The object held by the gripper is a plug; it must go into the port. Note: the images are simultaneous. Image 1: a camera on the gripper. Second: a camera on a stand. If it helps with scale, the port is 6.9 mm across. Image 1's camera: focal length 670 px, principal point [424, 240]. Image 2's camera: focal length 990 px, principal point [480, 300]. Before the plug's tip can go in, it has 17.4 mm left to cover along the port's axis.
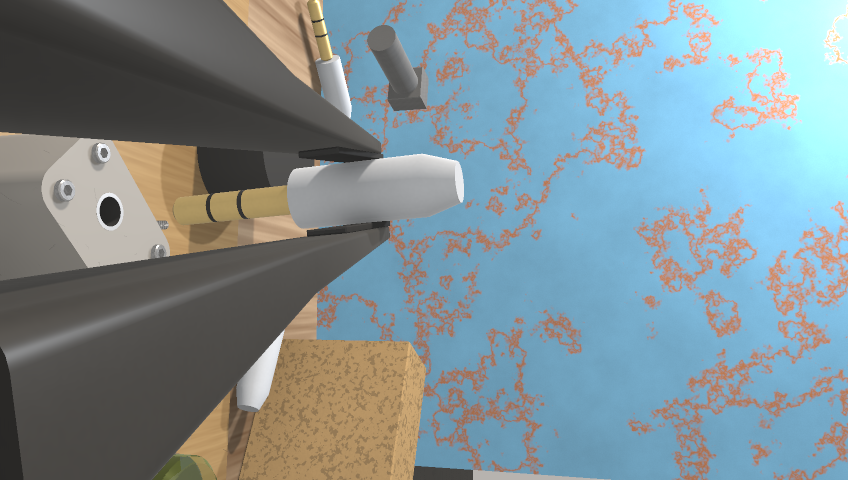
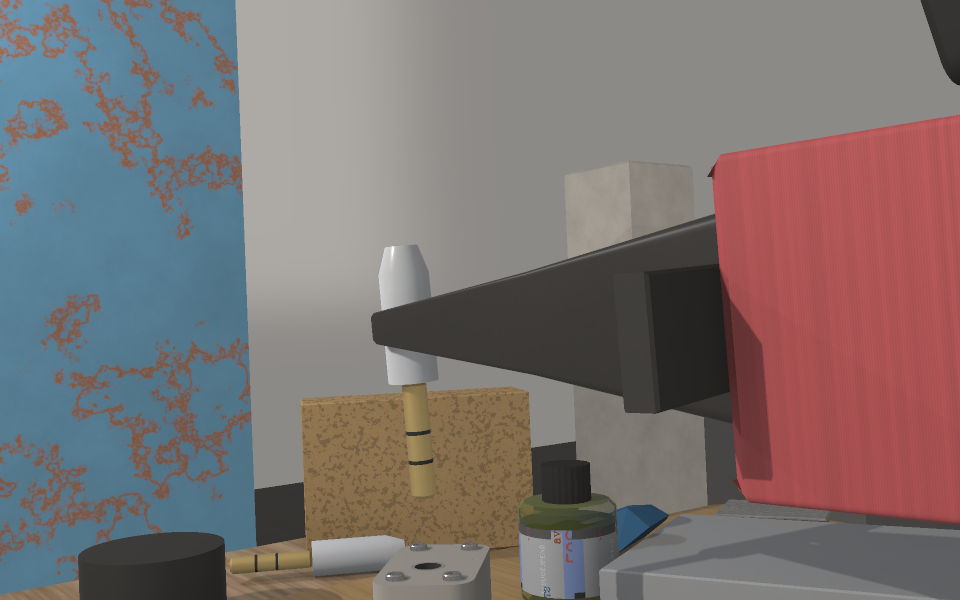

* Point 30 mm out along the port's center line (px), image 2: [423, 448]
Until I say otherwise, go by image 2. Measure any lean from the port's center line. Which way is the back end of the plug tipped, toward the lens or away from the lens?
Toward the lens
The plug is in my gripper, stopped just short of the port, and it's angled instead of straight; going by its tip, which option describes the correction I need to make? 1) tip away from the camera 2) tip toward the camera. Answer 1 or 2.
2
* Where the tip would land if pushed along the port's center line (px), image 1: [113, 213]
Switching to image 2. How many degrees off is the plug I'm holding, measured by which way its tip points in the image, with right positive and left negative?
3°
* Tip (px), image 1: [178, 211]
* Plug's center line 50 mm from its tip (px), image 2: [406, 303]
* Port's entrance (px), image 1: [110, 211]
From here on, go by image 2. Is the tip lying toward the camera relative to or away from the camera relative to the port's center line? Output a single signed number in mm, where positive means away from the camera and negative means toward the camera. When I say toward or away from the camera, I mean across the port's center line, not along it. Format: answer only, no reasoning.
1
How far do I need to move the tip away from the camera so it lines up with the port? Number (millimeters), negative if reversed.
-1
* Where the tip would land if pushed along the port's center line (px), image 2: [427, 565]
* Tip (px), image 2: [424, 497]
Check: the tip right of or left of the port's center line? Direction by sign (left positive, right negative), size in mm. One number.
0
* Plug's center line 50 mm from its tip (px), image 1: [389, 189]
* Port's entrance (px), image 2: [428, 566]
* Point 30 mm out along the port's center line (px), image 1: [226, 207]
